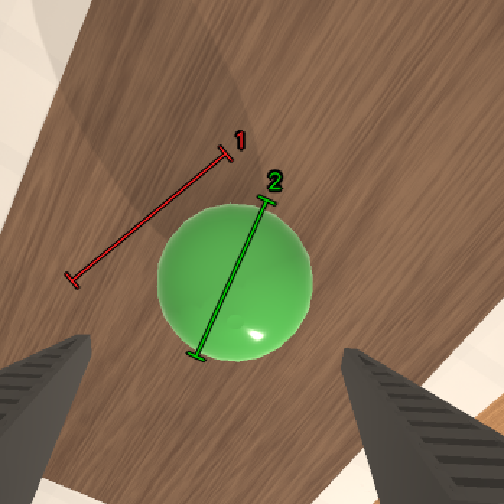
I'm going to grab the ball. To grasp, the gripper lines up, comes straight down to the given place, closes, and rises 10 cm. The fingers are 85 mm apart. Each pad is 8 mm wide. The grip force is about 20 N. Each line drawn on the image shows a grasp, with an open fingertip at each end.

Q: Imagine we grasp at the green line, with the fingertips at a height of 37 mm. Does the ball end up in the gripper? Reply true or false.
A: true
